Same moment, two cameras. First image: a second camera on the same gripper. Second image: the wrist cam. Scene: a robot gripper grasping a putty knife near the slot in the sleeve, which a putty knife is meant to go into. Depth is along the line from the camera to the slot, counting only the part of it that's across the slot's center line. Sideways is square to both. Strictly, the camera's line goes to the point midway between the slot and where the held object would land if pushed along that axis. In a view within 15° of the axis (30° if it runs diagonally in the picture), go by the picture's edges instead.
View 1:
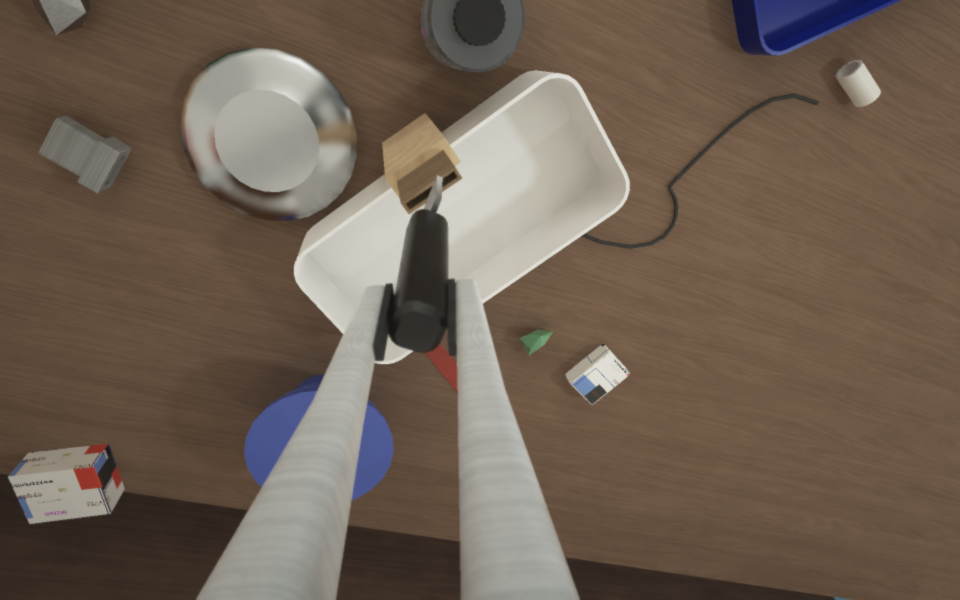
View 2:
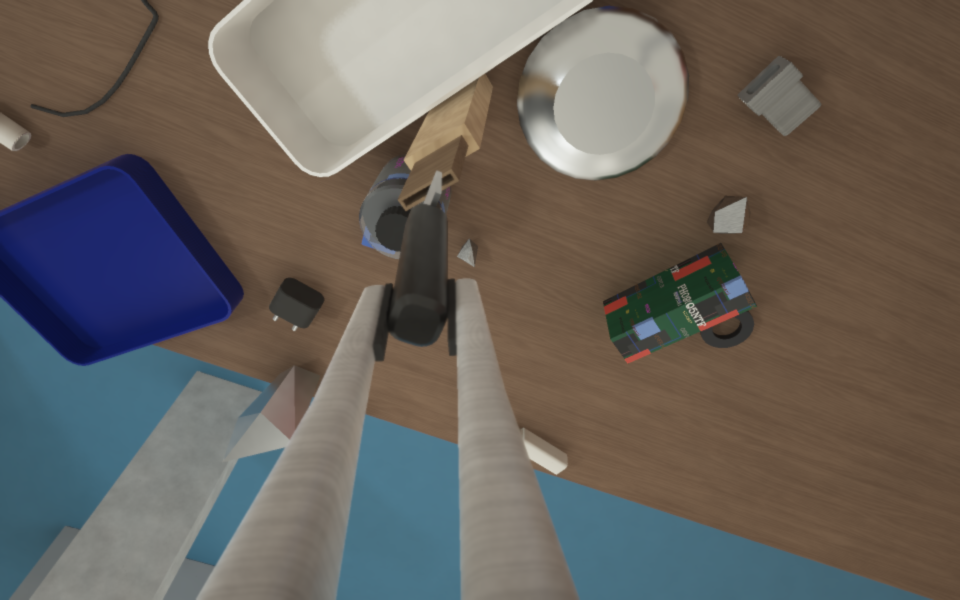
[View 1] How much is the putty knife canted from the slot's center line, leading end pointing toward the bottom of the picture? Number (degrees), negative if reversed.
-5
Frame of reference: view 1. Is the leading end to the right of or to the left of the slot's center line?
Left
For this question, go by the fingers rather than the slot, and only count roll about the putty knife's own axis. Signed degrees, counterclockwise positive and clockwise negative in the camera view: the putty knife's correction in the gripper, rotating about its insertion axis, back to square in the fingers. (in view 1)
26°
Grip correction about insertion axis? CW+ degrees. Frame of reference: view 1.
-26°
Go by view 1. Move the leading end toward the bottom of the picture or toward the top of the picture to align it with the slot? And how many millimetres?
1.5 mm up
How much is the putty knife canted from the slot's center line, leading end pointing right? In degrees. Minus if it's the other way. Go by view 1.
+7
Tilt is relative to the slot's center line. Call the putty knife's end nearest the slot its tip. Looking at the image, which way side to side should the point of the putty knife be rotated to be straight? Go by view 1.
Left
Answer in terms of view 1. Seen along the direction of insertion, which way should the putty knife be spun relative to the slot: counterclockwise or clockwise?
It should be spun clockwise.
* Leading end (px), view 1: (429, 197)
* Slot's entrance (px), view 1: (431, 190)
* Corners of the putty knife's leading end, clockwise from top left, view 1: (434, 180), (437, 181), (424, 213), (422, 212)
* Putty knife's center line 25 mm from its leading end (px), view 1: (427, 217)
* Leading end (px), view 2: (429, 192)
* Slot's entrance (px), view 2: (427, 190)
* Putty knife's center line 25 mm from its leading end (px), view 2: (427, 212)
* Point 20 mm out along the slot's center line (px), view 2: (420, 209)
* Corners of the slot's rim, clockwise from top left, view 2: (402, 200), (450, 173), (454, 179), (406, 206)
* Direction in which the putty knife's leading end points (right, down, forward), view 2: [-0.05, -0.49, 0.87]
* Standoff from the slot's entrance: 5.7 mm
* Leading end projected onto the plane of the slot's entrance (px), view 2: (431, 187)
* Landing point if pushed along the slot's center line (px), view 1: (428, 194)
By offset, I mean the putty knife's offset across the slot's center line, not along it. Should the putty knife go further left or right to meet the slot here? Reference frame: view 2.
left
